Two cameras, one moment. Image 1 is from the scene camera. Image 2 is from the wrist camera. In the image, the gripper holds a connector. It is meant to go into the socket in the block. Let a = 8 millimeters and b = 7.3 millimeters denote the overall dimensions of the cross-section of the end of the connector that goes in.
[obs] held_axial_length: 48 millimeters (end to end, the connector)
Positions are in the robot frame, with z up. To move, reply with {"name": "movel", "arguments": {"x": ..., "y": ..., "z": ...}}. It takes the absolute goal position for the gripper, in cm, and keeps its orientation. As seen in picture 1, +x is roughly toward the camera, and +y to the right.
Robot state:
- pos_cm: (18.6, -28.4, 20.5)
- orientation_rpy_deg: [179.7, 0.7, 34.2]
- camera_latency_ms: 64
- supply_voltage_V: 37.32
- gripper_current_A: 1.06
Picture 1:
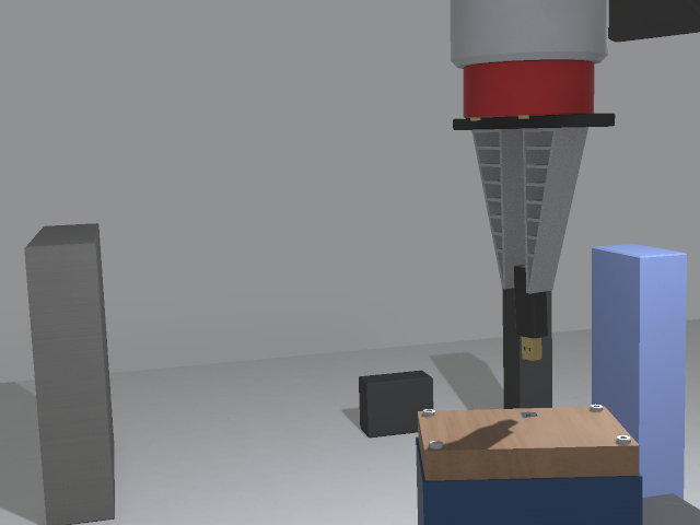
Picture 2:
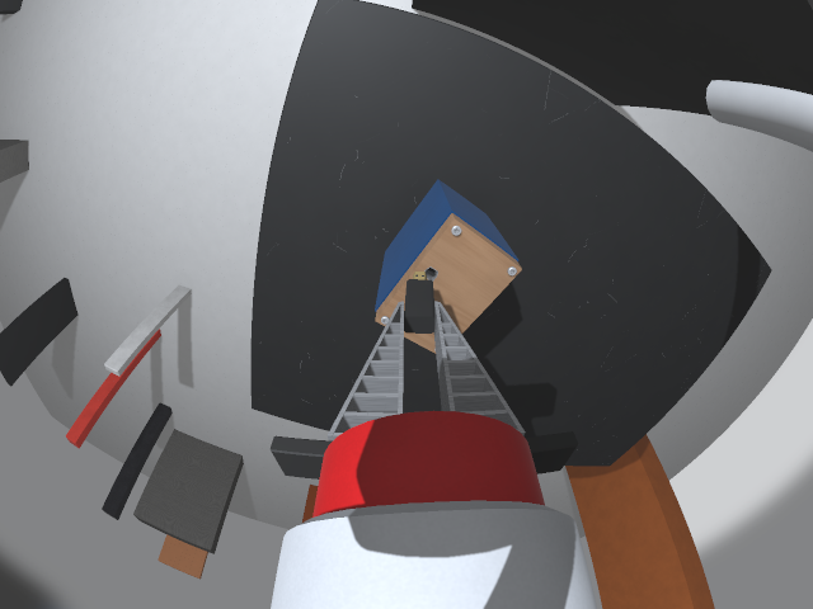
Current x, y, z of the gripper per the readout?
(18.6, -28.4, 20.5)
